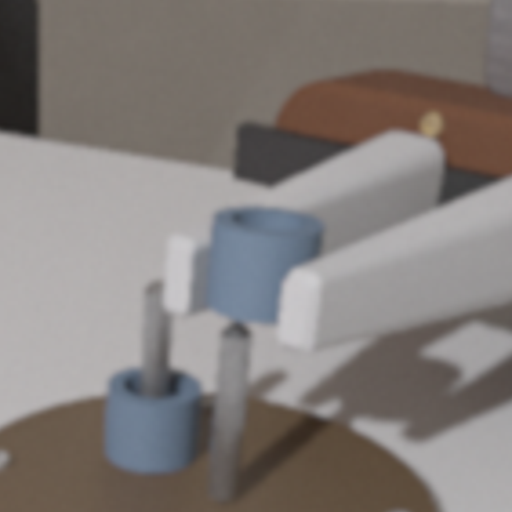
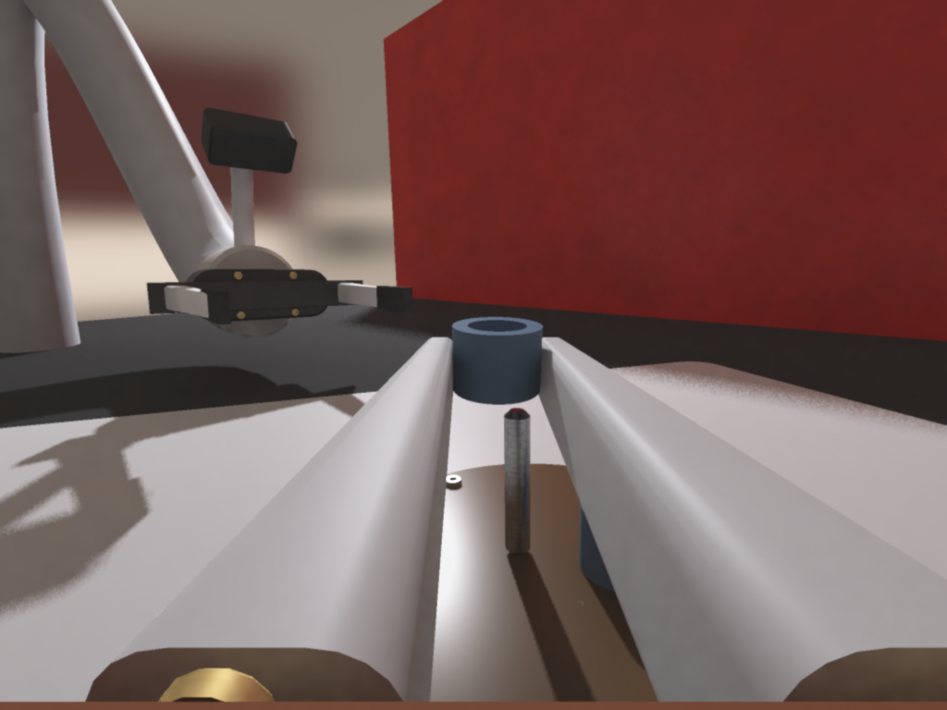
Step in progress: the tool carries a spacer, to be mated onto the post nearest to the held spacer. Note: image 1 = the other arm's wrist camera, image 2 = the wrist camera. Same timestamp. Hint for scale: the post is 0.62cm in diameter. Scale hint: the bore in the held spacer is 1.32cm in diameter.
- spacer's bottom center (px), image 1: x=259, y=307
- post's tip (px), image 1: x=237, y=325
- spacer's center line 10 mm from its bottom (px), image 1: x=265, y=250
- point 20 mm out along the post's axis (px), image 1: x=247, y=213
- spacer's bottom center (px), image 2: x=496, y=389
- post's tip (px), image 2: x=517, y=409
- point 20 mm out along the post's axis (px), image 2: x=516, y=323
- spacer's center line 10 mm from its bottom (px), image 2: x=496, y=347
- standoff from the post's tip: 4.7 mm
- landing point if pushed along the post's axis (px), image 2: x=496, y=409
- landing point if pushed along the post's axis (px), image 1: x=256, y=332
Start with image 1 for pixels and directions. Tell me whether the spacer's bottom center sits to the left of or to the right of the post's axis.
right
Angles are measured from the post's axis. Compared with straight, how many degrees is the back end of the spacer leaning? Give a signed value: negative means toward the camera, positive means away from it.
+4°
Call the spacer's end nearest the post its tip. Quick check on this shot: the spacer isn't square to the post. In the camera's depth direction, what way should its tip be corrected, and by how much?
Away from the camera, 4°
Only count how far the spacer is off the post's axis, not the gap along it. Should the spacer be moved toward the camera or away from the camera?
away from the camera
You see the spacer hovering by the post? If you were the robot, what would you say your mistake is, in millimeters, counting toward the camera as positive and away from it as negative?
+3.0 mm
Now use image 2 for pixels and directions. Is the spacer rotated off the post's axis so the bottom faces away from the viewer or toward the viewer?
away
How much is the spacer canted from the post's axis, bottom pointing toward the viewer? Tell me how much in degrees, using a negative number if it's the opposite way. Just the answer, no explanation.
-3
